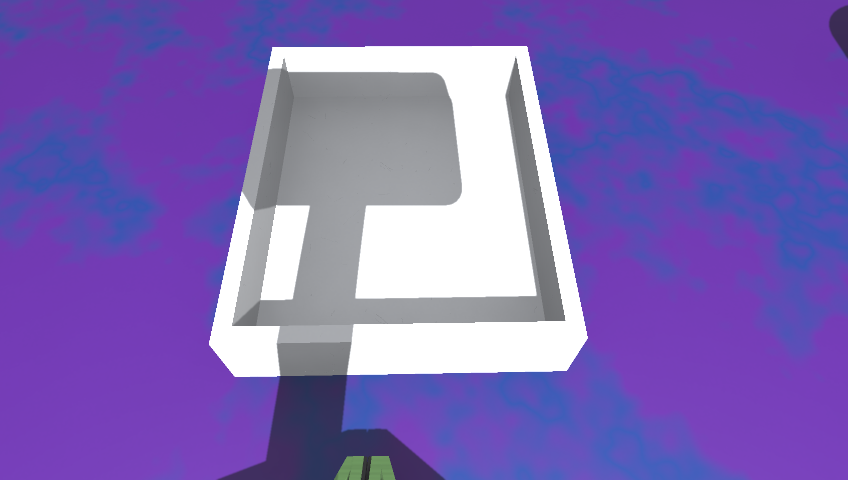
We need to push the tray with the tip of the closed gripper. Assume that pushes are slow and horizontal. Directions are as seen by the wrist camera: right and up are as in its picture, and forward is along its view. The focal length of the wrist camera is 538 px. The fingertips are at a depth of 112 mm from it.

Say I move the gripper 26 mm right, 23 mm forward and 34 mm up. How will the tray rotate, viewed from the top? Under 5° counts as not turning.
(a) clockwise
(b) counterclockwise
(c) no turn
b
